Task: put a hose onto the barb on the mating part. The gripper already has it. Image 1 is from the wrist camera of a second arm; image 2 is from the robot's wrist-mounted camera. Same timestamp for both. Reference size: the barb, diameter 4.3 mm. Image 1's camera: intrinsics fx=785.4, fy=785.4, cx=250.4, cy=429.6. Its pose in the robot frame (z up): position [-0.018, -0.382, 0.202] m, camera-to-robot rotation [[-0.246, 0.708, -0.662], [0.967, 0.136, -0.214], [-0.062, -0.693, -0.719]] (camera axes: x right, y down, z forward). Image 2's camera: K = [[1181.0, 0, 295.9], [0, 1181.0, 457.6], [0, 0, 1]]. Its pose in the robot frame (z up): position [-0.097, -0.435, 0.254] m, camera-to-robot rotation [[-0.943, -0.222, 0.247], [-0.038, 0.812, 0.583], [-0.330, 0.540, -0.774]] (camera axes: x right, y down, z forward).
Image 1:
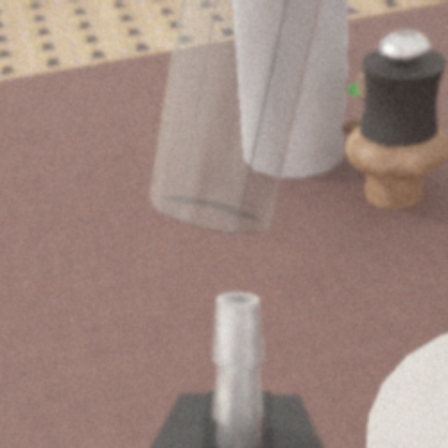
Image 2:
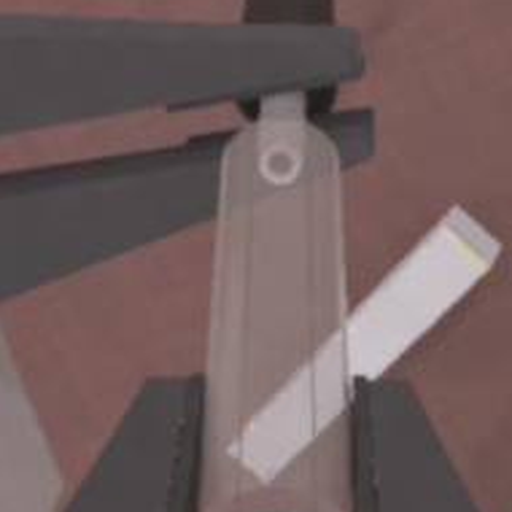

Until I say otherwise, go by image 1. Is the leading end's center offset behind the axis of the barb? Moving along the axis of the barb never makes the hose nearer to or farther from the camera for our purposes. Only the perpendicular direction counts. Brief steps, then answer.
Image 1: leading end at [209, 214], barb at [237, 299]
Image 2: leading end at [280, 167], barb at [280, 165]
Let g be the gap along the axis, d the offset away from image 1's camera, and s the offset to the right in image 1
s ≈ -2.2 mm
In image 1 it looks 6.3 mm out along the axis: 0.95 g + 0.32 d + 0.01 s = 6.3
In image 2 it looks 0.1 mm across the axis (right is positive): 0.95 d + 0.31 s = 0.1
Solving: g = 6.4 mm, d = 0.8 mm
=> yes
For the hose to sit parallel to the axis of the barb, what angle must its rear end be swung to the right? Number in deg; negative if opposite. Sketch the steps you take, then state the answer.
Leading end at [209, 214]
10 mm back along its center line: [237, 74]
If it were straight, that would be at [207, 70]
The difference has a component of 30.2 px to the right
At about 14.34 px/mm, that's 30.2 / 14.34 = 2.1 mm
Its rear end leans asin(2.1 / 10) = 12° that way, so its leading end points to the left
=> -12
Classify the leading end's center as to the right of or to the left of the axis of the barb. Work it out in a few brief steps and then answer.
Leading end at [209, 214], barb at [237, 299]
Gap along the axis ≈ 6.4 mm
Pushed straight on, it lands at [210, 296]
Its miss has a component of 27.2 px to the left
Scale that way ≈ 12.62 px/mm
Offset = 27.2 / 12.62 = 2.2 mm
=> left
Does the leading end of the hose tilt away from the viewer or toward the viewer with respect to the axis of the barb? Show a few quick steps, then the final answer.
If it were straight, the hose would be seen about 77° from end-on
It's seen about 75° from end-on
Its rear end leans 77 - 75 = 2° toward the viewer, so its leading end points away from the viewer
=> away
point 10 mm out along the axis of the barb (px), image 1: [238, 167]
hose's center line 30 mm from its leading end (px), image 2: [277, 448]
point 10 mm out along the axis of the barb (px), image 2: [277, 213]
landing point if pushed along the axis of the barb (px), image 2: [282, 138]
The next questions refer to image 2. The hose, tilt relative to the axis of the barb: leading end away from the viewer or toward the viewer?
toward
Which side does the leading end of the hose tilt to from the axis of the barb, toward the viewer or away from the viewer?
toward
